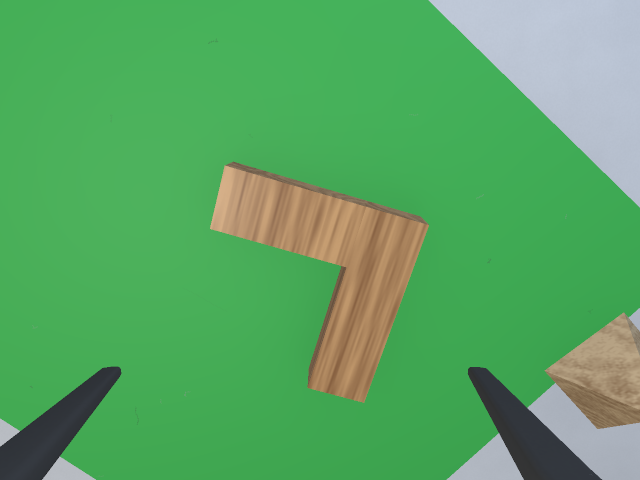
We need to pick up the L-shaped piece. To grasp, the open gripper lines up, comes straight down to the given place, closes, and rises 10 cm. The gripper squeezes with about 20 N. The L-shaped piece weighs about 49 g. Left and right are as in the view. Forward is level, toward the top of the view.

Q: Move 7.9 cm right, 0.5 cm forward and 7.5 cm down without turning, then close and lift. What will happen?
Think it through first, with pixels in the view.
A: Open fingertips: [356, 275] and [588, 275]
Their height above the table: 1.0 cm
Way in: a finger hits the L-shaped piece at [355, 278].
Answer: A finger hits the L-shaped piece on the way in.

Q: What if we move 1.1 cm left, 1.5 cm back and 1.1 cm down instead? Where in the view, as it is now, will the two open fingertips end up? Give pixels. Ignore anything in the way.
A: [109, 391] and [423, 391]

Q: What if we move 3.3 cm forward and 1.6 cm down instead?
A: [130, 255] and [461, 254]
